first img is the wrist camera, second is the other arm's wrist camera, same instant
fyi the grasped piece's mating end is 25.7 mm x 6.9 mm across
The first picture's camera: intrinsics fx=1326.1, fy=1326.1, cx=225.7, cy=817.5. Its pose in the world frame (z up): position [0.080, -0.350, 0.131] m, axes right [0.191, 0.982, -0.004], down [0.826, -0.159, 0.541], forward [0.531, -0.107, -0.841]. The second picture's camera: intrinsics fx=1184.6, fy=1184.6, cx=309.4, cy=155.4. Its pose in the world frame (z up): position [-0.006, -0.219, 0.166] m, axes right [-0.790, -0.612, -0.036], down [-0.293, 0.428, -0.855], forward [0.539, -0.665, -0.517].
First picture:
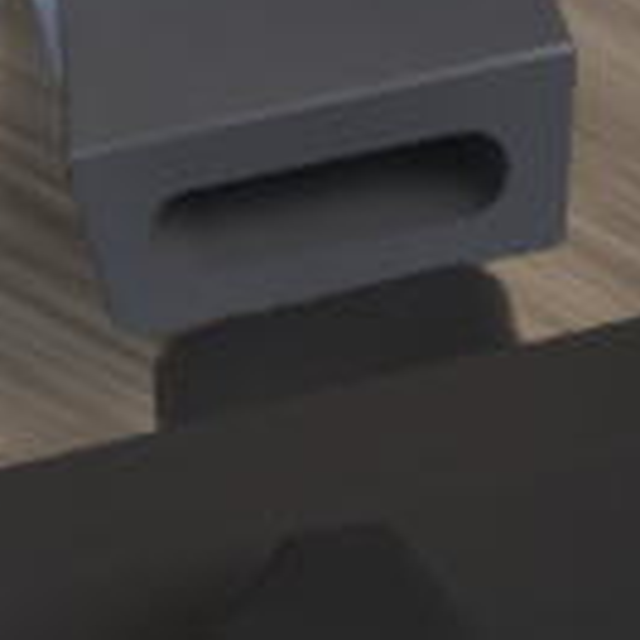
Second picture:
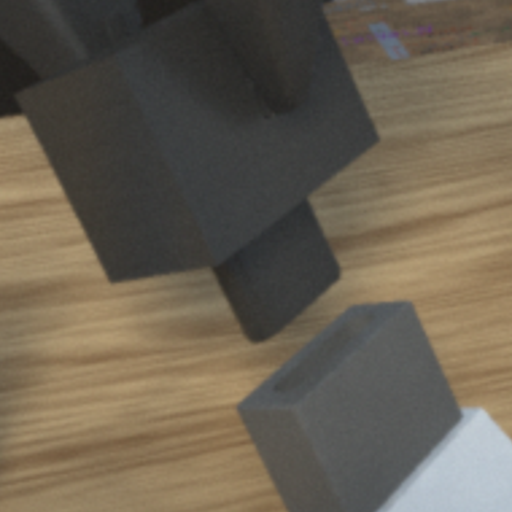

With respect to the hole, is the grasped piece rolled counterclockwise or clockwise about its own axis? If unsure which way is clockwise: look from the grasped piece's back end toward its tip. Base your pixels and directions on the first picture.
counterclockwise
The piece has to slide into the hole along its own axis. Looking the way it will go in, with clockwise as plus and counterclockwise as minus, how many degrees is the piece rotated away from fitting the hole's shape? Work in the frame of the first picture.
-3°
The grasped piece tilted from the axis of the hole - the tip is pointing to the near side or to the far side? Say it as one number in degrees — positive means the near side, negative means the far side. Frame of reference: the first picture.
0
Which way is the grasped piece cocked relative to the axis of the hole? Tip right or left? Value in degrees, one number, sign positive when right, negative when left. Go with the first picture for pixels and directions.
0
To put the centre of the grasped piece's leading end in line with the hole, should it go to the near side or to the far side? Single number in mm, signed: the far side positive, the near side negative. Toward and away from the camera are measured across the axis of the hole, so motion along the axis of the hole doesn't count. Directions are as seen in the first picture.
-3.8
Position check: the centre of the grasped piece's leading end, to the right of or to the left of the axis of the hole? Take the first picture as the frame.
left
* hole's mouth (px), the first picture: (327, 205)
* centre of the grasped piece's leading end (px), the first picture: (326, 333)
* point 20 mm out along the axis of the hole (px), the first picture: (366, 406)
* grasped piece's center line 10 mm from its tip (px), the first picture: (344, 435)
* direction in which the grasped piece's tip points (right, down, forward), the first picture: [-0.09, -0.87, 0.48]
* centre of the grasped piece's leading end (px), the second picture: (296, 307)
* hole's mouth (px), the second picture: (325, 351)
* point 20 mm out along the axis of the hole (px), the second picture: (278, 252)
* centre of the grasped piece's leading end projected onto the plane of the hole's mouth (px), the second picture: (315, 347)
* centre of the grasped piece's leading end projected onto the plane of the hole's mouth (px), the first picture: (312, 255)
